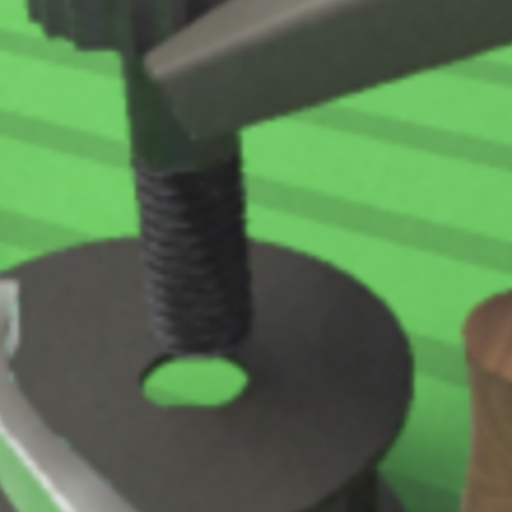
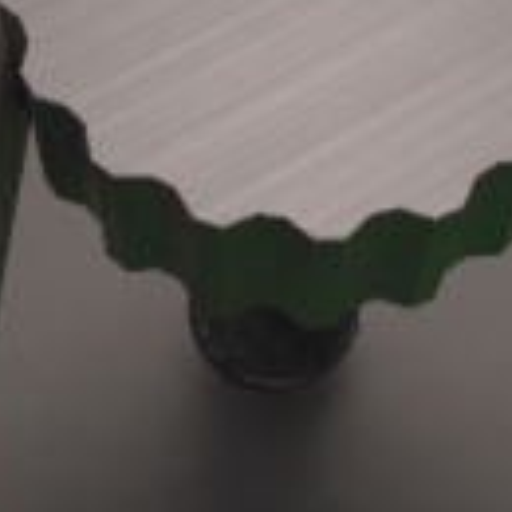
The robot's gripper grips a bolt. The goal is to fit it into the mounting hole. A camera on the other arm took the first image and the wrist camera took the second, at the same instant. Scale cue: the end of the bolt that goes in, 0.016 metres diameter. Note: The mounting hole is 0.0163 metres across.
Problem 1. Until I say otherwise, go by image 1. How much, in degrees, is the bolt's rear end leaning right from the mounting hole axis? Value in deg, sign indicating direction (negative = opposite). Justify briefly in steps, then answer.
Tip at (203, 332)
50 mm back along its center line: (174, 24)
If it were straight, that would be at (174, 24)
The difference has a component of 0.1 px left
At about 7.5 px/mm, that's 0.1 / 7.5 = 0.0 mm
Its rear end leans asin(0.0 / 50) = 0° that way
Answer: 0
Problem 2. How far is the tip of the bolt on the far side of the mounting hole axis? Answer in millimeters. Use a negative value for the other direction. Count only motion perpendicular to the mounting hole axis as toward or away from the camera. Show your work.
Image 1: tip at (203, 332), mounting hole at (193, 376)
Image 2: tip at (277, 302), mounting hole at (271, 305)
Let g be the gap along the axis, d the offset away from image 1's camera, and s the offset to the right in image 1
s ≈ 2.1 mm
In image 1 it looks 6.4 mm out along the axis: 0.81 g + 0.59 d = 6.4
In image 2 it looks 0.6 mm across the axis (right is positive): 1.0 d - 0.08 s = 0.6
Solving: g = 7.3 mm, d = 0.8 mm
Answer: 0.8
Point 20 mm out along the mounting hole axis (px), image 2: (276, 230)
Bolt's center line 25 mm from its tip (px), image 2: (286, 201)
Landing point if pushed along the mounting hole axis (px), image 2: (275, 328)
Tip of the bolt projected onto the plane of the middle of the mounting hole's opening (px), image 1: (206, 372)
